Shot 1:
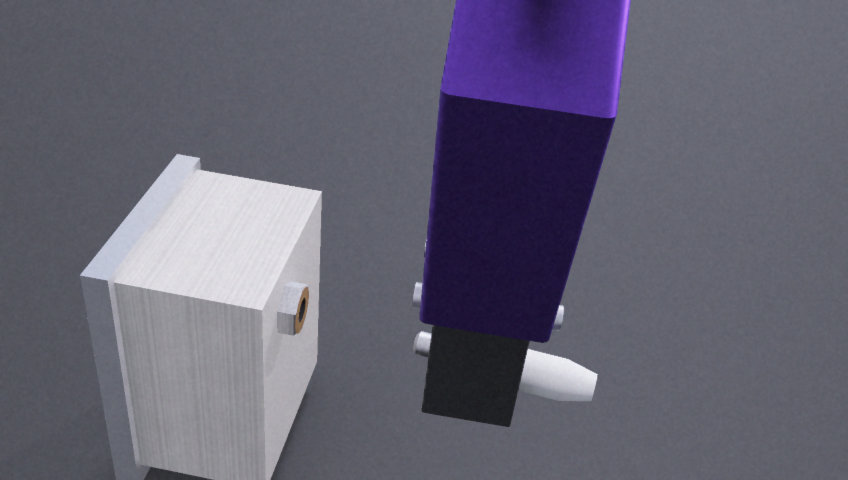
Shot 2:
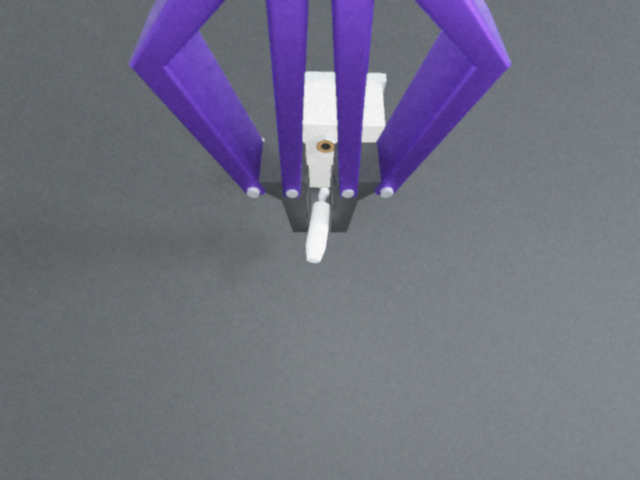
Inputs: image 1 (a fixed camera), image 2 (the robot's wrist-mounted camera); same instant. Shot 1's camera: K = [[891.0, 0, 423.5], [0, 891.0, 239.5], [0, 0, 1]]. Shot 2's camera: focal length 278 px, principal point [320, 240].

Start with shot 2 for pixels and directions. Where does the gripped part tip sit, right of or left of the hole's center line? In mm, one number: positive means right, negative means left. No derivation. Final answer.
0
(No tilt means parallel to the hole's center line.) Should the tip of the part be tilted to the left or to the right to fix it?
The tip should be tilted to the left.
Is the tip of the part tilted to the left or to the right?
The tip is tilted to the right.
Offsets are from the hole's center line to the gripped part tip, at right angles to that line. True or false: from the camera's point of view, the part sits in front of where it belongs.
False
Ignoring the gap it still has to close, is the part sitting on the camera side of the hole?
No
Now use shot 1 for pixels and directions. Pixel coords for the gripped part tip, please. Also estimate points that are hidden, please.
[415, 341]
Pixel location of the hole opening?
[302, 310]
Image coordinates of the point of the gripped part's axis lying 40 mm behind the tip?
[587, 386]
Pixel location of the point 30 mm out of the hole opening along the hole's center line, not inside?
[429, 333]
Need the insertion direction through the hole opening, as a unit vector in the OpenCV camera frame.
[-0.98, -0.17, 0.09]
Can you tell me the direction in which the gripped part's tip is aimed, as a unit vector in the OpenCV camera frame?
[-0.96, -0.23, 0.17]
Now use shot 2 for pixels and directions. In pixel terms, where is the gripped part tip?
[324, 189]
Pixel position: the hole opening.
[325, 146]
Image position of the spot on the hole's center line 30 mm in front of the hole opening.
[324, 190]
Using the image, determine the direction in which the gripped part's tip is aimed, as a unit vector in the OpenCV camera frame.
[0.14, -0.90, 0.40]
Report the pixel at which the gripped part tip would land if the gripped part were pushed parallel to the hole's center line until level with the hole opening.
[325, 150]
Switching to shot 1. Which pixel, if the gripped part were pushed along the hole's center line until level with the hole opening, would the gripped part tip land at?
[302, 320]
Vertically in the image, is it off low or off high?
Low
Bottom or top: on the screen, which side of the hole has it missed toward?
bottom
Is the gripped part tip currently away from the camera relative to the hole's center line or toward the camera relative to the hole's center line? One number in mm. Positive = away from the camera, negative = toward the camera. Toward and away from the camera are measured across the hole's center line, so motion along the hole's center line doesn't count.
2
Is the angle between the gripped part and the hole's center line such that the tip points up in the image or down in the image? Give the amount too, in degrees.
Up, 4°
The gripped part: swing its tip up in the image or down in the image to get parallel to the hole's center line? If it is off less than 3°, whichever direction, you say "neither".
Down
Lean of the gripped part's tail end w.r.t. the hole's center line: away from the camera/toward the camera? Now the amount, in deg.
Toward, 5°
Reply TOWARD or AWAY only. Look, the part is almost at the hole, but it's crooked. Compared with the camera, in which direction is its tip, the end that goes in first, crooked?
AWAY
